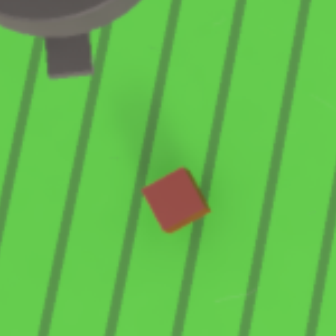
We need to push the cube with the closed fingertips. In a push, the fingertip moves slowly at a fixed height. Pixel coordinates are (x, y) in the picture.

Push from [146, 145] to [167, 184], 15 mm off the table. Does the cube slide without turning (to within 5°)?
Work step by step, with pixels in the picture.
In the picture, it goes mostly down.
The center of mass is at [176, 200].
The push's line passes through the center of mass.
Pushing down, through the center of mass, slides it with almost no turn.
Answer: Yes
